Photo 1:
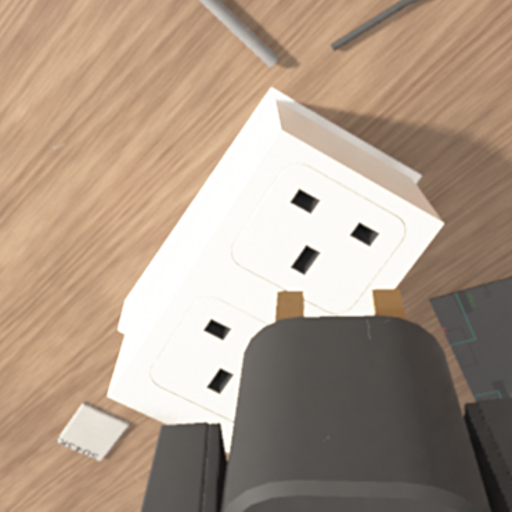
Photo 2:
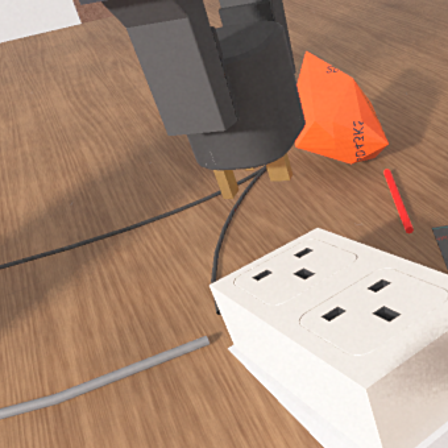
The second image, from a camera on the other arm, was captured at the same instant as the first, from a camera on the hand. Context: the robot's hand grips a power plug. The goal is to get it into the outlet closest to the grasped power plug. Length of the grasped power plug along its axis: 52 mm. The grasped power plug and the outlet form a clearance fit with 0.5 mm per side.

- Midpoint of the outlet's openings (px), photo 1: [318, 241]
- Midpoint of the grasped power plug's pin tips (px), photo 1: [339, 327]
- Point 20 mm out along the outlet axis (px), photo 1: [327, 278]
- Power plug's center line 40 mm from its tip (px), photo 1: [351, 495]
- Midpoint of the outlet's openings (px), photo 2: [294, 269]
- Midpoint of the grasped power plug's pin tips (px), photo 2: [264, 179]
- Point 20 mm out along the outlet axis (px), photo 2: [281, 227]
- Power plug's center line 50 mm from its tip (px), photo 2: [223, 46]
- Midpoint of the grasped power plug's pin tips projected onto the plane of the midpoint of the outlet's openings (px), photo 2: [293, 269]
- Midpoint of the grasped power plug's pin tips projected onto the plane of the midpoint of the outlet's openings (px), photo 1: [317, 240]
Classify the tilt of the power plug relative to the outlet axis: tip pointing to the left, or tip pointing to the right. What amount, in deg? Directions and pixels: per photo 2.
Left, 1 degree
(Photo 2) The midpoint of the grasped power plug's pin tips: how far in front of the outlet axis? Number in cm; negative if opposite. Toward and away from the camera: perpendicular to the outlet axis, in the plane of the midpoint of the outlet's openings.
-0.01
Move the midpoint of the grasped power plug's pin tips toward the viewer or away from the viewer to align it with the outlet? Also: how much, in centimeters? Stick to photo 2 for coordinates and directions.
Toward, 0.01 cm
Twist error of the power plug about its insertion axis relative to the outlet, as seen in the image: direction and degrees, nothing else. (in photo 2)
counterclockwise 37°
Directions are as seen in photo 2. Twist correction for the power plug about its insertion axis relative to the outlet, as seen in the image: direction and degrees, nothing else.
clockwise 37°
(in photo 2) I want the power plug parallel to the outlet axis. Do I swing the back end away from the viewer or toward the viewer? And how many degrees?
Away, 8 degrees
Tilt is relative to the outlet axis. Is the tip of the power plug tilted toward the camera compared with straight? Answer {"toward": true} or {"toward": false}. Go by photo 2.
{"toward": false}
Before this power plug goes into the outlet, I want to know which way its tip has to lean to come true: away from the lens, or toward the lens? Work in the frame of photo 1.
Away from the lens
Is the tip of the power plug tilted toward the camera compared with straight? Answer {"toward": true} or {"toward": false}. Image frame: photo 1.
{"toward": true}
